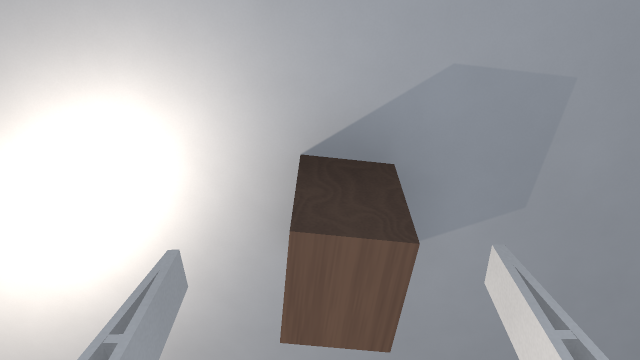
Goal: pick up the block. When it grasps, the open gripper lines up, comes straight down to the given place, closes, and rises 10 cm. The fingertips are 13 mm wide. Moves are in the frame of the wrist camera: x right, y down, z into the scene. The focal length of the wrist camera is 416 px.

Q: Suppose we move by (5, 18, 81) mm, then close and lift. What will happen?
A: It's held firmly, and lifts cleanly.

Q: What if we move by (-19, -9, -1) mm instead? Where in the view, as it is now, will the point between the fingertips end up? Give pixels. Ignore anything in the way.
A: (263, 234)

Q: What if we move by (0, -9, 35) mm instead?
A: (330, 220)

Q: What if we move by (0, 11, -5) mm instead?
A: (335, 315)

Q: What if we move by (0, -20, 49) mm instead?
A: (329, 188)
